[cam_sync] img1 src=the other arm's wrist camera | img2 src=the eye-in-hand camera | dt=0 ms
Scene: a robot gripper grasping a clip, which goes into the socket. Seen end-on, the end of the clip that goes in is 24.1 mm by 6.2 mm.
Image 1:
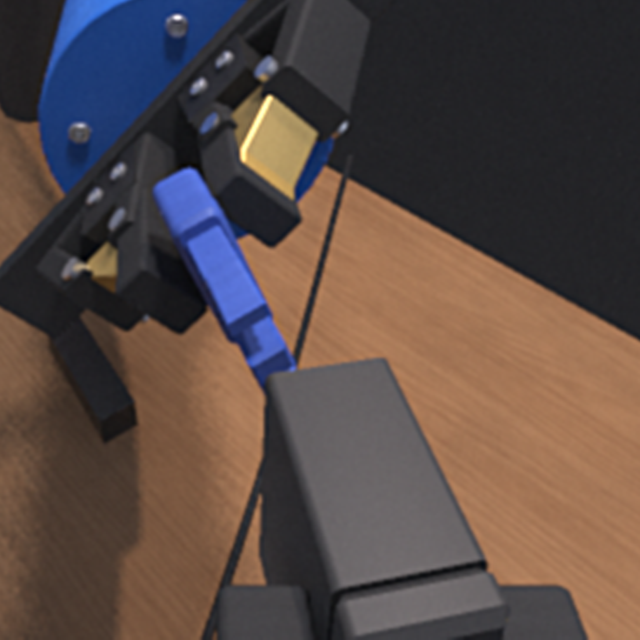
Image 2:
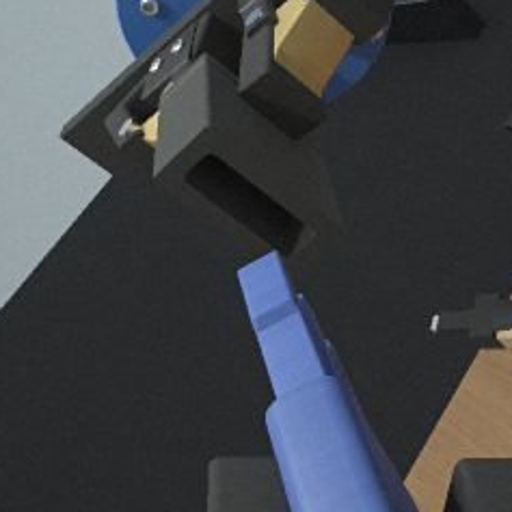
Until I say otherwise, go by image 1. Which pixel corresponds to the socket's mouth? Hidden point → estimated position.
[319, 464]

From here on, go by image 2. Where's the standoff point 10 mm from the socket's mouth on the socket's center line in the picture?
[256, 249]

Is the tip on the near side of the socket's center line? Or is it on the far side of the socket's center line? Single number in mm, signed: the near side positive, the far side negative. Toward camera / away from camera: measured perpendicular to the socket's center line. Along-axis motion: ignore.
-3

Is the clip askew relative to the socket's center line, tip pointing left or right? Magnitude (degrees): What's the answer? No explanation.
9° left

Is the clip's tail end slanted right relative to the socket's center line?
Yes

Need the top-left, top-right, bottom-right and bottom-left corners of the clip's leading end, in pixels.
[236, 271], [276, 249], [334, 348], [297, 368]

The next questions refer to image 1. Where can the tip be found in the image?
[273, 366]

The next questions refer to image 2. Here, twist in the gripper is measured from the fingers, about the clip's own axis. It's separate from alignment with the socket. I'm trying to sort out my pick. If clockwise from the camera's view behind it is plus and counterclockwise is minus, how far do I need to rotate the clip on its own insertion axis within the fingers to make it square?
26°

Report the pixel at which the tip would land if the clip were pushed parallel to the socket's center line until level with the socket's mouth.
[272, 220]

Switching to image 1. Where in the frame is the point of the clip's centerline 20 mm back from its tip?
[230, 287]

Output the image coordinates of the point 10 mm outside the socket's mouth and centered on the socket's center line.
[296, 396]

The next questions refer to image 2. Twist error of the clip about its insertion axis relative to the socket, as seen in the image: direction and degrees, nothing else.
clockwise 22°

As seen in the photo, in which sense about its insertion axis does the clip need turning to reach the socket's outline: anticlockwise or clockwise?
anticlockwise

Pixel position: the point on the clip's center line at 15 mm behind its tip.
[322, 404]

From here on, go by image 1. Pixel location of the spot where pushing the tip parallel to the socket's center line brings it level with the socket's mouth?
[313, 491]

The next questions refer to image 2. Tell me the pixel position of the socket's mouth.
[251, 207]

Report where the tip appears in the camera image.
[287, 311]
